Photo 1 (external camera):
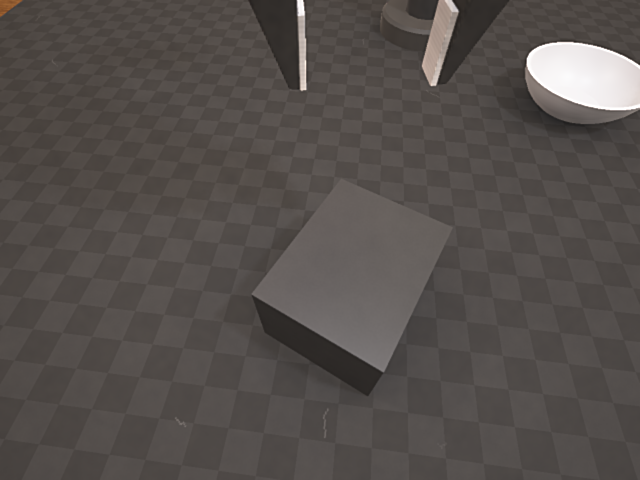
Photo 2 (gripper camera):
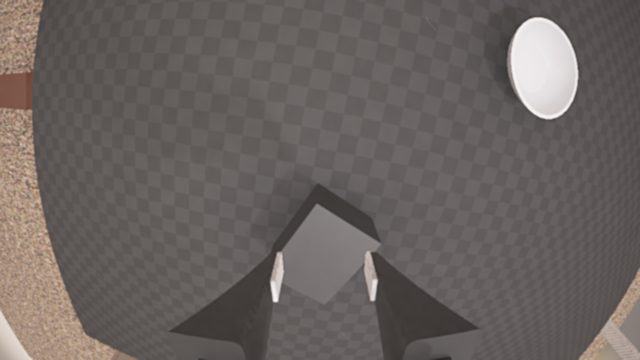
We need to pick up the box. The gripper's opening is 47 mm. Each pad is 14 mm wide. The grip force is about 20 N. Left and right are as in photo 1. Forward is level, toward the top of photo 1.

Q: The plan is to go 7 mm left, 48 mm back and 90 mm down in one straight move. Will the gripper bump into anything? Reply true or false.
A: true
